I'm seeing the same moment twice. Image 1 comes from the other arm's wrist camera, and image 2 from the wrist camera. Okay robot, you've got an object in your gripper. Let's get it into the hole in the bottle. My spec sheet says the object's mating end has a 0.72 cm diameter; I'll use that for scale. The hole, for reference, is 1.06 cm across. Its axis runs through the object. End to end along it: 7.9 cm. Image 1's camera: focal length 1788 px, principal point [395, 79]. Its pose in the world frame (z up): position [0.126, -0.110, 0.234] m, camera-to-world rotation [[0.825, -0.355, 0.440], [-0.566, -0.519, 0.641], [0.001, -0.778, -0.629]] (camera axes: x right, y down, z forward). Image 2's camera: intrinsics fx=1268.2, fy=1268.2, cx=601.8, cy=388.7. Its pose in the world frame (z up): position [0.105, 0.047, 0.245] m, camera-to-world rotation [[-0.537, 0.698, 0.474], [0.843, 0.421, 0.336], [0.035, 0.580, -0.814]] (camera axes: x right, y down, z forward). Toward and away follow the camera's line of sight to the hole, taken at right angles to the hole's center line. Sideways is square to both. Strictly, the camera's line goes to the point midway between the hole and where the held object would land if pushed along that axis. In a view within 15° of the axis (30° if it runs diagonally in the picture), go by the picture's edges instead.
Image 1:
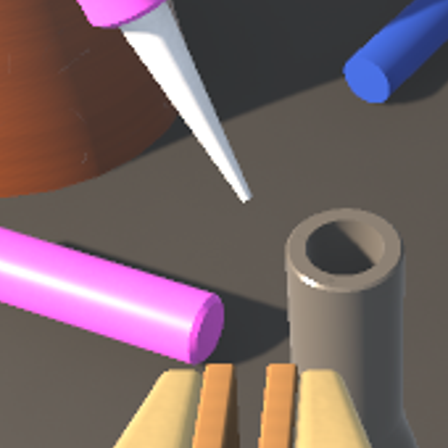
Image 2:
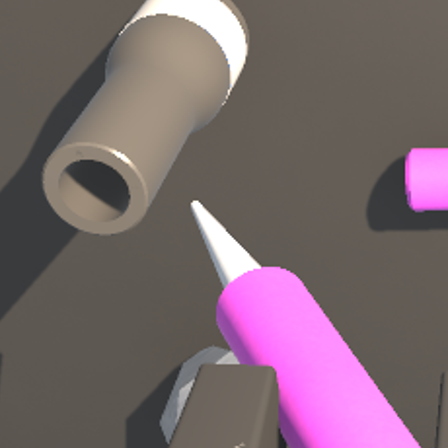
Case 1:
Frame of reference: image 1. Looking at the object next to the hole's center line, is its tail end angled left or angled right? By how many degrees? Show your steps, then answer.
Tip at [246, 198]
20 mm back along its center line: [178, 76]
If it were straight, that would be at [238, 83]
The difference has a component of 62.4 px left
At about 7.75 px/mm, that's 62.4 / 7.75 = 8.1 mm
Its tail end leans asin(8.1 / 20) = 24° that way, so its tip points right
Answer: 24 deg left

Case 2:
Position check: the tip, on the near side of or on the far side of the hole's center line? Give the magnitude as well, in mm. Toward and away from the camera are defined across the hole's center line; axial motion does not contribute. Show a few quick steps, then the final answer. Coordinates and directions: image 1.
Image 1: tip at [246, 198], hole at [344, 247]
Image 2: tip at [195, 205], hole at [94, 191]
Let g be the gap along the axis, d the offset away from image 1's camera, and s the offset to the right in image 1
s ≈ -12.8 mm
In image 1 it looks 7.0 mm out along the axis: 0.72 g + 0.7 d + 0.03 s = 7.0
In image 2 it looks 13.0 mm across the axis (right is positive): 0.92 d - 0.4 s = 13.0
Solving: g = 1.9 mm, d = 8.6 mm
Answer: 8.6 mm to the far side

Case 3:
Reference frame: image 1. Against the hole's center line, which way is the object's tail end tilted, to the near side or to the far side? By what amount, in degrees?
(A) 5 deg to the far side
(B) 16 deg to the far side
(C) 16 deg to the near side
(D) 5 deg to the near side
B

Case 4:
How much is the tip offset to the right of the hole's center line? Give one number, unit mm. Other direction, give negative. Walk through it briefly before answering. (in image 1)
Tip at [246, 198], hole at [344, 247]
Gap along the axis ≈ 1.8 mm
Pushed straight in, it lands at [247, 207]
Its miss has a component of 95.2 px left
Scale that way ≈ 7.47 px/mm
Offset = 95.2 / 7.47 = 12.7 mm
Answer: -12.7

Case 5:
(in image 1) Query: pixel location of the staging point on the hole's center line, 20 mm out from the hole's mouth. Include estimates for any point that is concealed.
[342, 132]

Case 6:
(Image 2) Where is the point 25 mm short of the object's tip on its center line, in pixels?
[246, 283]

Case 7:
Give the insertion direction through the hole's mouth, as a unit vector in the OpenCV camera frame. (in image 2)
[-0.03, -0.58, 0.81]

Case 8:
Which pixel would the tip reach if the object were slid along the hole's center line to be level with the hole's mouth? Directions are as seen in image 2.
[197, 200]
